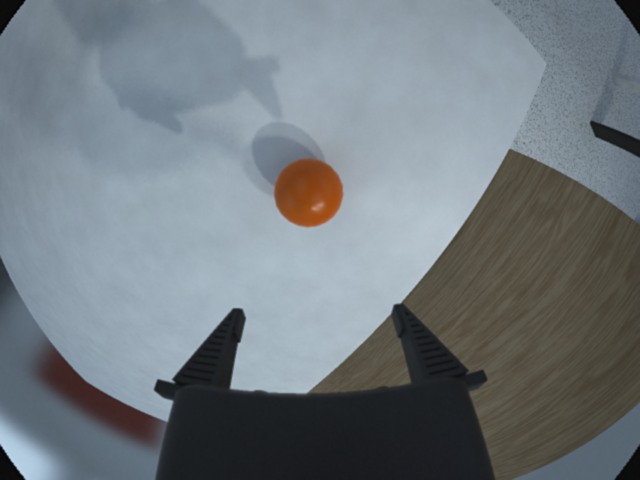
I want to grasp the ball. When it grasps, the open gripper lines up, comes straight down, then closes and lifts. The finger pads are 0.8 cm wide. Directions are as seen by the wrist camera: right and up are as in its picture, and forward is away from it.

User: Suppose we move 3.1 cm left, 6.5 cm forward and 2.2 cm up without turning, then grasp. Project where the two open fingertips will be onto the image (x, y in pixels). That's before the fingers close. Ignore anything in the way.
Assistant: [231, 257] and [324, 256]

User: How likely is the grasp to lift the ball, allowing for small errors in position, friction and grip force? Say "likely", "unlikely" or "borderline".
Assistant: unlikely

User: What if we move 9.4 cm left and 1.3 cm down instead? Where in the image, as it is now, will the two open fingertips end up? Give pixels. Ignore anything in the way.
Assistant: [116, 314] and [205, 328]

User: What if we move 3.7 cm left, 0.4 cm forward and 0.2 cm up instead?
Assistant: [184, 301] and [315, 305]

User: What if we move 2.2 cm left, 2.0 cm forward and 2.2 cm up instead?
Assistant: [217, 263] and [343, 261]

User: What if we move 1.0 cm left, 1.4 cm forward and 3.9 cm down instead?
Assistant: [242, 366] and [363, 366]
